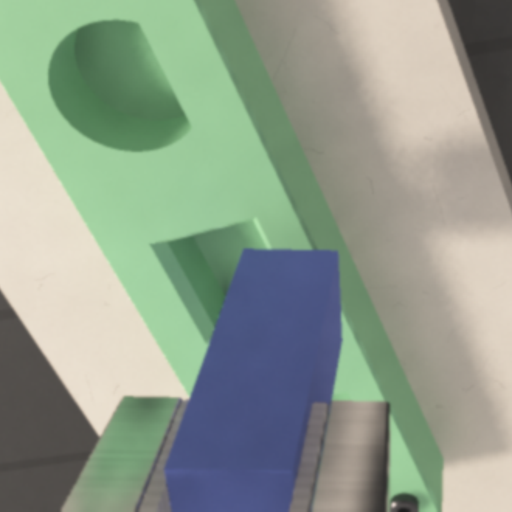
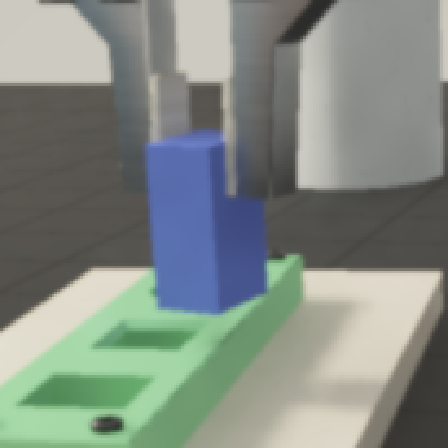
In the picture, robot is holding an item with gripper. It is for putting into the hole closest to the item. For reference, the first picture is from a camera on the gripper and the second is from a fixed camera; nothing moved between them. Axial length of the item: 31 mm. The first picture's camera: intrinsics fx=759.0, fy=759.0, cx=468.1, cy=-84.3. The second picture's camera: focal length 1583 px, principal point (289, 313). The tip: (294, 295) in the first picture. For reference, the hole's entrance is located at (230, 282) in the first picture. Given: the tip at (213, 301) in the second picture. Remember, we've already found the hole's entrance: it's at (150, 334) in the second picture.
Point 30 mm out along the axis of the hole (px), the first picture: (159, 477)
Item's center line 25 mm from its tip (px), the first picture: (249, 468)
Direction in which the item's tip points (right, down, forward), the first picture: [0.00, -0.36, 0.93]
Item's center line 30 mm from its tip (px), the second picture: (203, 143)
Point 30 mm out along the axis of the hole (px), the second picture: (141, 179)
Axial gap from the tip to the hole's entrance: 6.5 mm
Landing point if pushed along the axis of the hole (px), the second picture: (215, 334)
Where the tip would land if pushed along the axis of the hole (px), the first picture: (303, 261)
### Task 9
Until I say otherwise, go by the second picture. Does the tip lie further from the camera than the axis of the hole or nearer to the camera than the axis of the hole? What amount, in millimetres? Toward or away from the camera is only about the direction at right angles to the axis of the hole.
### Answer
Nearer, 2.9 mm
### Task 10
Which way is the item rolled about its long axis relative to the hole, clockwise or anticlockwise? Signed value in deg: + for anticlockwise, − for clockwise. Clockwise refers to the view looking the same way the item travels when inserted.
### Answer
-18
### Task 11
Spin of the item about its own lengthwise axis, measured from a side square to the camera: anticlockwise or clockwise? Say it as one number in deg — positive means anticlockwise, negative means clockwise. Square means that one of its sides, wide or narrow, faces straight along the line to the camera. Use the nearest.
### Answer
-33
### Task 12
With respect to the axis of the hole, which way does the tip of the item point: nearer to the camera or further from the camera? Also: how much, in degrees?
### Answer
Further, 1°
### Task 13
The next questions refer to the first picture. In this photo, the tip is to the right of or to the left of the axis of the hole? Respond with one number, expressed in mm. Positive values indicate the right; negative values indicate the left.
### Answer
10.0
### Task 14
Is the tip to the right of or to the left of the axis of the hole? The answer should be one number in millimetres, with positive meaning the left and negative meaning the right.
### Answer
-10.0
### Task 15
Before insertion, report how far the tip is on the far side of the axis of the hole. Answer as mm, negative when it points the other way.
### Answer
-7.9
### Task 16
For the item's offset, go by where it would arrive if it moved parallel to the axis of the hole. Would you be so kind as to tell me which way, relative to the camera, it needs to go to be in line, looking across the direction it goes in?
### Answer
Away from the camera
